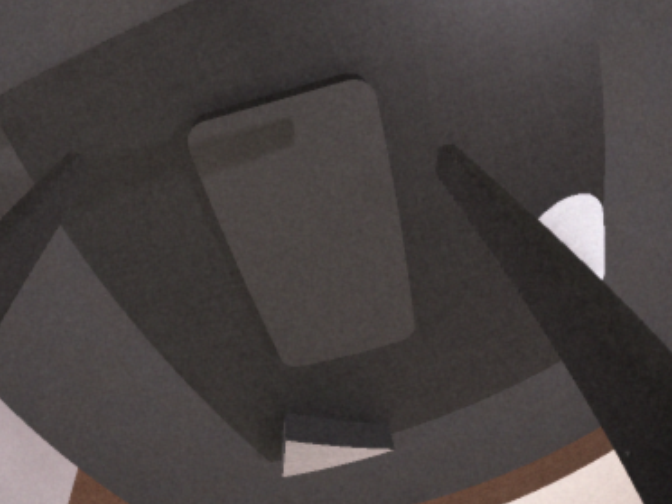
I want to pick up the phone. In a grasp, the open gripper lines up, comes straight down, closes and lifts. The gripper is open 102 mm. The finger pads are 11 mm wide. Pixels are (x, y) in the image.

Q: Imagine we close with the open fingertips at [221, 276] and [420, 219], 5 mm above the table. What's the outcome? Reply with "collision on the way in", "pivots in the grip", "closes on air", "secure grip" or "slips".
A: secure grip
